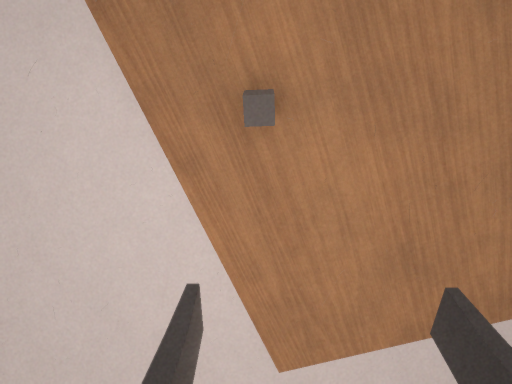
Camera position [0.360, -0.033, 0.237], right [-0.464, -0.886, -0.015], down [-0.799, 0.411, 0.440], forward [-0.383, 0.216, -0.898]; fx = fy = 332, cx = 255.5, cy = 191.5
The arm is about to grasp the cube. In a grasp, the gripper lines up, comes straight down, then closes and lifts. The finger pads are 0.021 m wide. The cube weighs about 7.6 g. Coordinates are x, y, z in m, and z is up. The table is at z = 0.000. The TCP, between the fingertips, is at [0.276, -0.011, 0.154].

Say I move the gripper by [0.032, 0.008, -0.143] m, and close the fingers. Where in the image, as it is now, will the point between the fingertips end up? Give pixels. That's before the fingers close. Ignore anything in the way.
[257, 125]

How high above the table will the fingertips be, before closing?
0.011 m

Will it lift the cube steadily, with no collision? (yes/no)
yes
